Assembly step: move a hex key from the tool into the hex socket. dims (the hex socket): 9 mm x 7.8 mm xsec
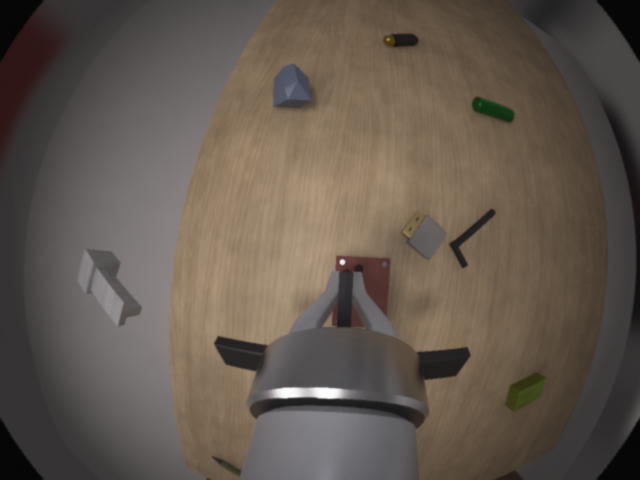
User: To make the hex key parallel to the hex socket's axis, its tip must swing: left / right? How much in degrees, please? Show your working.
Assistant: Tip at [346, 273]
50 mm back along its center line: [346, 277]
If it were straight, that would be at [351, 277]
The difference has a component of 5.7 px left
At about 1.59 px/mm, that's 5.7 / 1.59 = 3.6 mm
Its tail end leans asin(3.6 / 50) = 4° that way, so its tip points right
So: left, 4 deg
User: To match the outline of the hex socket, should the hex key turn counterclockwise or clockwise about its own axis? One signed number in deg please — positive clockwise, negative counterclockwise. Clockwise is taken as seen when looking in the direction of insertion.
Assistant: 1
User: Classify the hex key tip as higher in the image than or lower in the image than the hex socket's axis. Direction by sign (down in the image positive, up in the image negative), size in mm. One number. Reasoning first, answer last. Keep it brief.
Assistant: Tip at [346, 273], hex socket at [358, 268]
Gap along the axis ≈ 8.3 mm
Pushed straight in, it lands at [345, 273]
Its miss has a component of 4.3 px down in the image
Scale that way ≈ 1.13 px/mm
Offset = 4.3 / 1.13 = 3.8 mm
So: 3.8
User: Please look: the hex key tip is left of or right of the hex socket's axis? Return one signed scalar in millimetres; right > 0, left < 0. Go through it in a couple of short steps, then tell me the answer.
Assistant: Tip at [346, 273], hex socket at [358, 268]
Gap along the axis ≈ 8.3 mm
Pushed straight in, it lands at [345, 273]
Its miss has a component of 13.1 px left
Scale that way ≈ 1.13 px/mm
Offset = 13.1 / 1.13 = 11.6 mm
So: -11.6
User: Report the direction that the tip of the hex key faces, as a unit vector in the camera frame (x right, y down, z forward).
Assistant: [0.12, 0.10, 0.99]
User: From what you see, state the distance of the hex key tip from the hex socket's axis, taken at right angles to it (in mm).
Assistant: 12.2 mm
